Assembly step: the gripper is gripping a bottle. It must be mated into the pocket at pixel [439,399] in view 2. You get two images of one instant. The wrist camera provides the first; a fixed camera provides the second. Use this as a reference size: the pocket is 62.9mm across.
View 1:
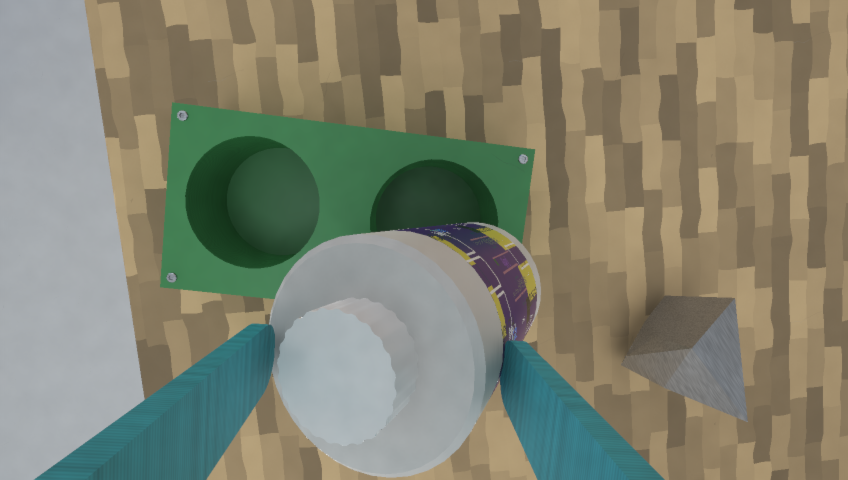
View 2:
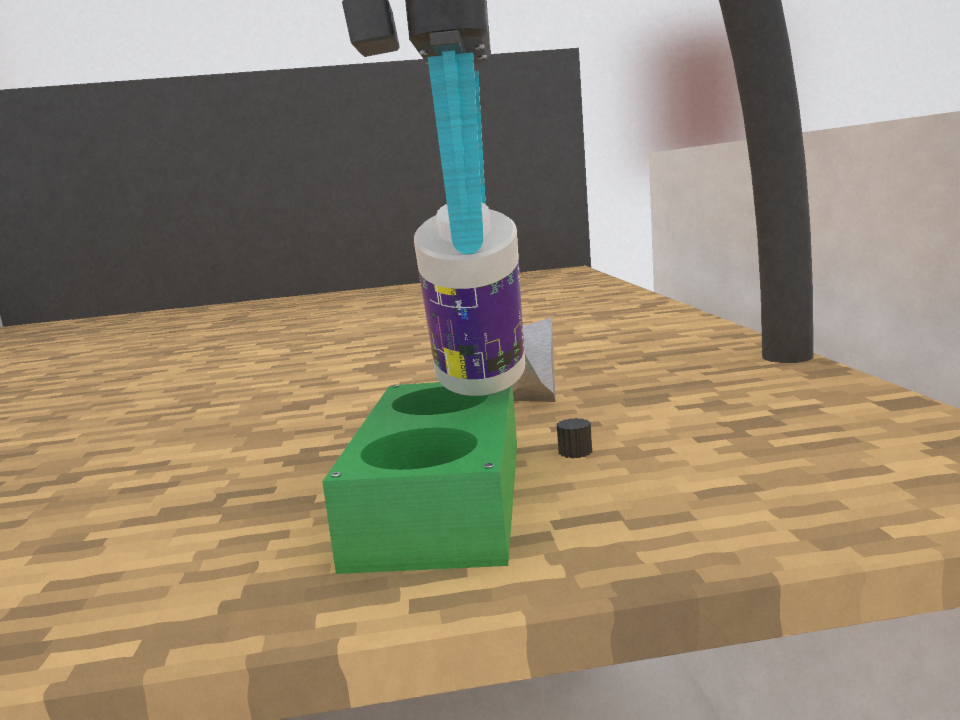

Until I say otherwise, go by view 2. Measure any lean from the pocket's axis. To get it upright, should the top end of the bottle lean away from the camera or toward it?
away
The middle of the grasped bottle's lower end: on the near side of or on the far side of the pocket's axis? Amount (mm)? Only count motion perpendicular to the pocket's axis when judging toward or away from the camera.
17.5 mm to the far side
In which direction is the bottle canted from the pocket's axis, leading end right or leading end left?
right
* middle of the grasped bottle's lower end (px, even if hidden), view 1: (474, 287)
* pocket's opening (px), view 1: (434, 224)
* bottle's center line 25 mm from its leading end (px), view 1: (458, 297)
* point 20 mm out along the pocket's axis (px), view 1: (437, 227)
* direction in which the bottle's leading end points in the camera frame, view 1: [0.37, -0.07, 0.93]
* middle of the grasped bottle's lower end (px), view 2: (480, 368)
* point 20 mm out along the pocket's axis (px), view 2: (436, 369)
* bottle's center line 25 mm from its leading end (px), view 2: (476, 338)
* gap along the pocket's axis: 13.9 mm
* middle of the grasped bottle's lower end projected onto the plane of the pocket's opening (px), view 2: (482, 388)
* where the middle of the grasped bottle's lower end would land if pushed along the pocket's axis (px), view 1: (469, 281)
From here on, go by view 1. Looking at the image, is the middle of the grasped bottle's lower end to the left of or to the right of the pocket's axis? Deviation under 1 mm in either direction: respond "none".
right
